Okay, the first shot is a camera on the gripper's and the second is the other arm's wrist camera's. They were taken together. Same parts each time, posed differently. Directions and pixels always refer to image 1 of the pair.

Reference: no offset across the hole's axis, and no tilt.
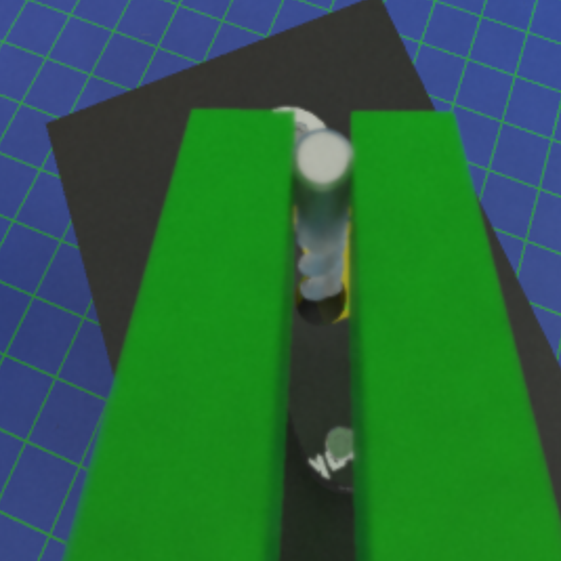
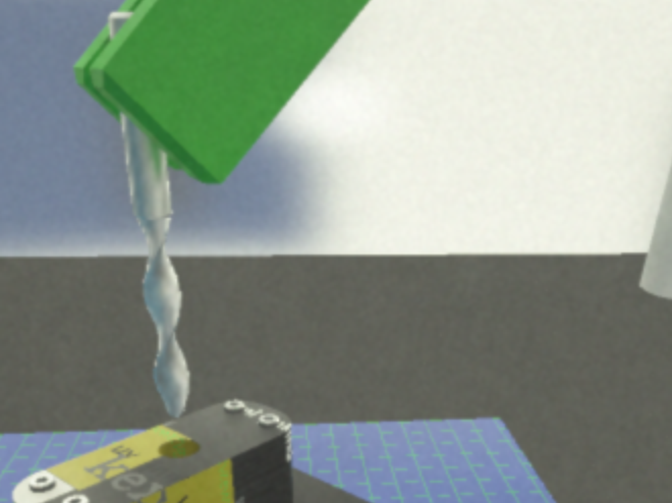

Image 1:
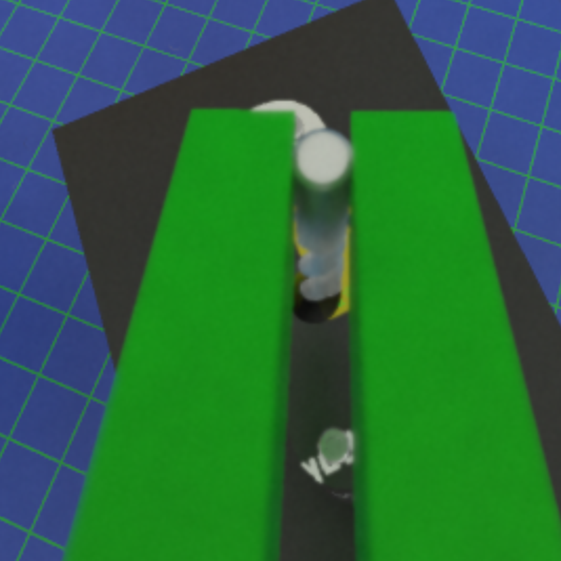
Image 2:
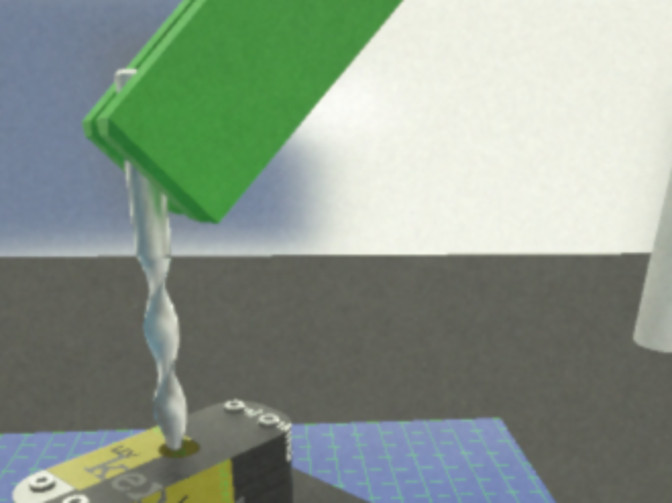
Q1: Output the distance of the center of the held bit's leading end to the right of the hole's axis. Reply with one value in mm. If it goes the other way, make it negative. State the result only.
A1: 0.9
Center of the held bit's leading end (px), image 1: (320, 287)
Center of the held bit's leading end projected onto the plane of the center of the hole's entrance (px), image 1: (321, 288)

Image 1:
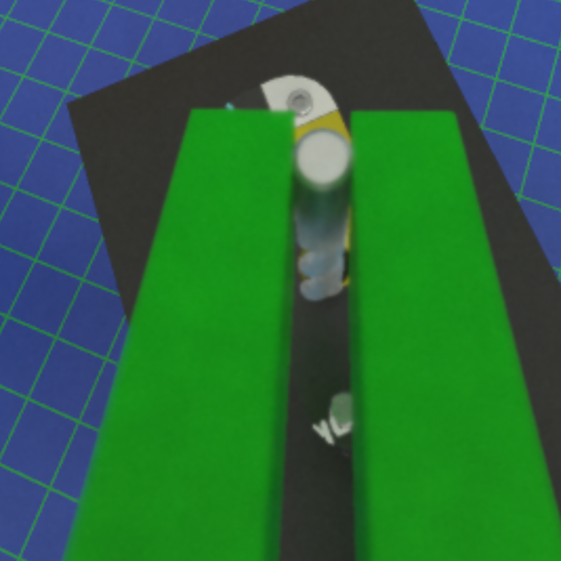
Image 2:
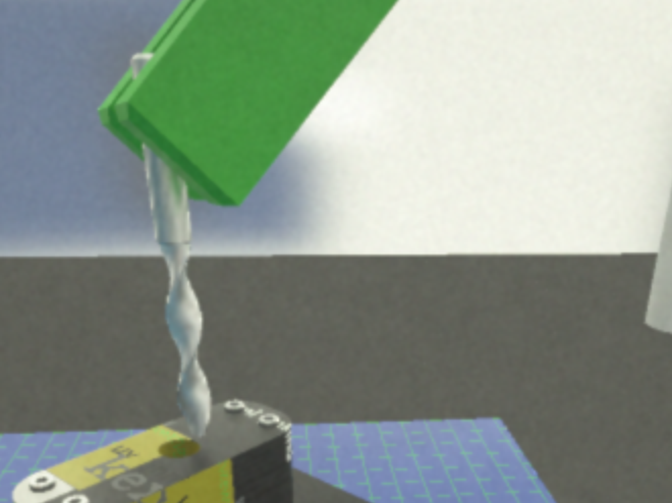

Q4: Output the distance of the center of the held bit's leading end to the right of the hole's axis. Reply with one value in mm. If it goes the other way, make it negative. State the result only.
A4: -0.3
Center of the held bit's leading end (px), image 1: (320, 287)
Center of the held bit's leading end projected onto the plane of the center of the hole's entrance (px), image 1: (322, 291)

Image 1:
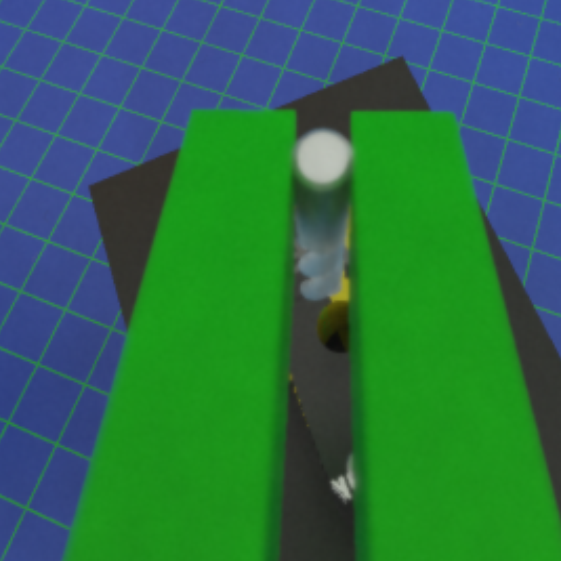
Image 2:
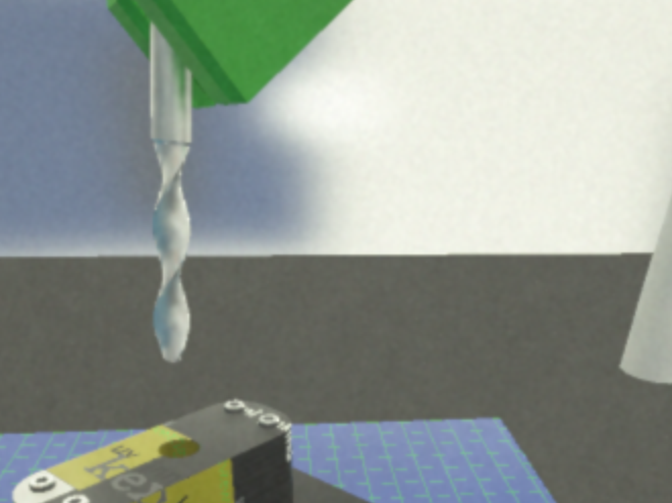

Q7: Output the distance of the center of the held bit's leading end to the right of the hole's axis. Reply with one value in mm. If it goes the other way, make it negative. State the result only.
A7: -1.8
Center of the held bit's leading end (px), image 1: (320, 287)
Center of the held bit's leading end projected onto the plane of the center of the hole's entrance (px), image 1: (329, 326)

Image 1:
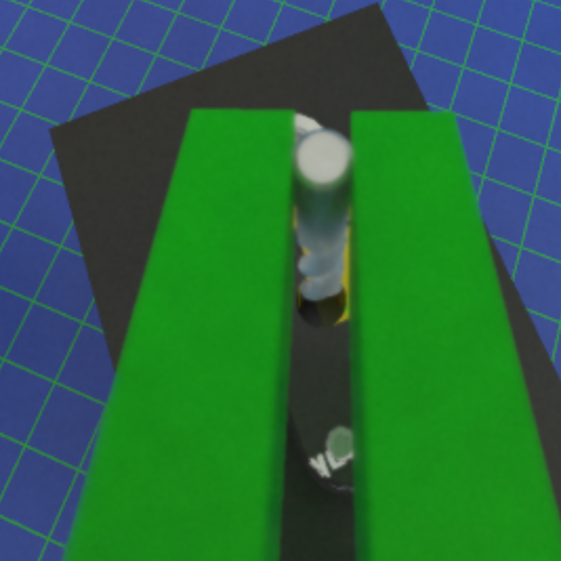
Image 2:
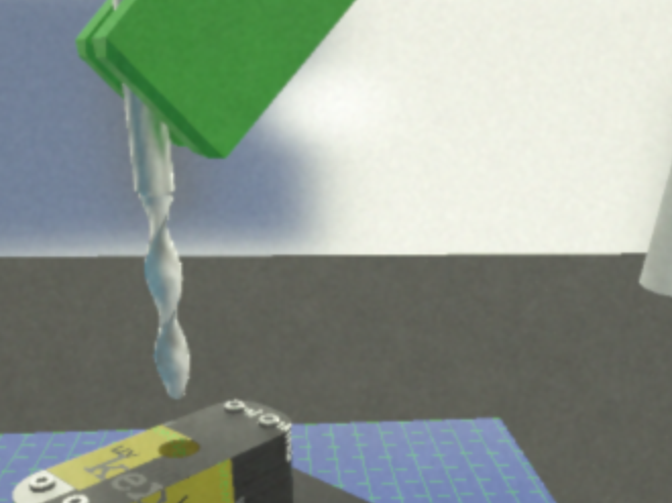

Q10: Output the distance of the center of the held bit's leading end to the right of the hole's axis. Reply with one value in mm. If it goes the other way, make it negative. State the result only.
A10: -0.2
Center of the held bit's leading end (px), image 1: (320, 287)
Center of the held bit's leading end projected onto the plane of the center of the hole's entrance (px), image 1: (320, 302)

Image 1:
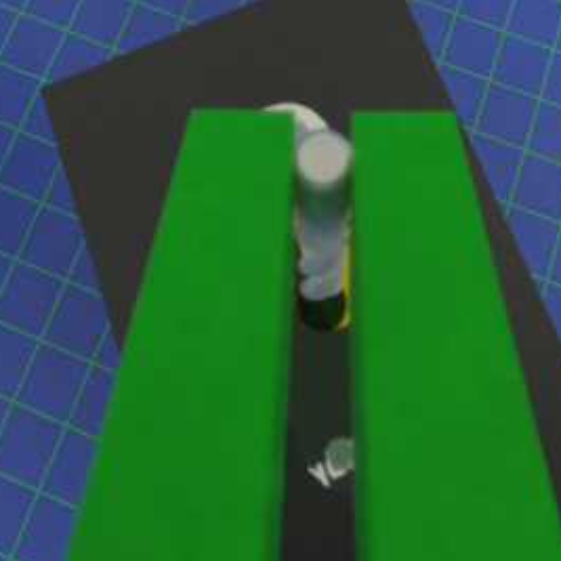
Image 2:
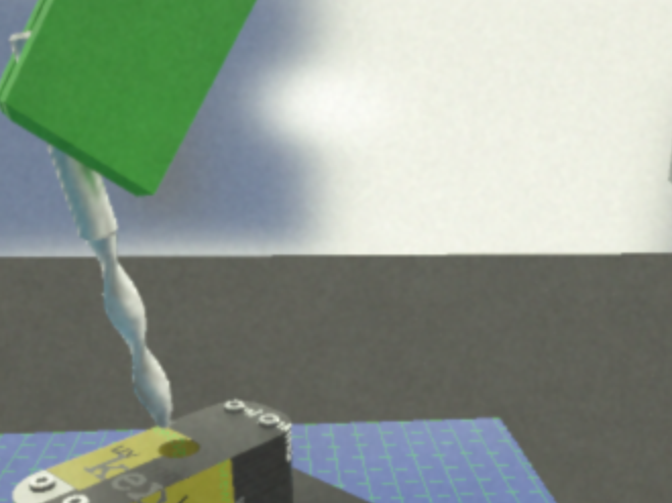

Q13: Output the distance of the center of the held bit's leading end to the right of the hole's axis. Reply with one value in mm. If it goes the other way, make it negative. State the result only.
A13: 0.0
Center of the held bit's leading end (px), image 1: (320, 287)
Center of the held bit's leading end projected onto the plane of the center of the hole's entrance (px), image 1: (320, 287)
